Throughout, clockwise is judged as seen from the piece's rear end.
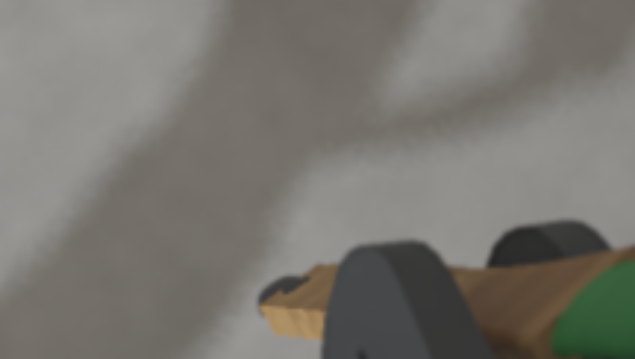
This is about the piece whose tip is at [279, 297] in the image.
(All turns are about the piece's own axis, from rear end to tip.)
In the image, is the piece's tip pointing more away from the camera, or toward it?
Away
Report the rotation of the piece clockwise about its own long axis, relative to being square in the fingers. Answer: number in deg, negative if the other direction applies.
-30
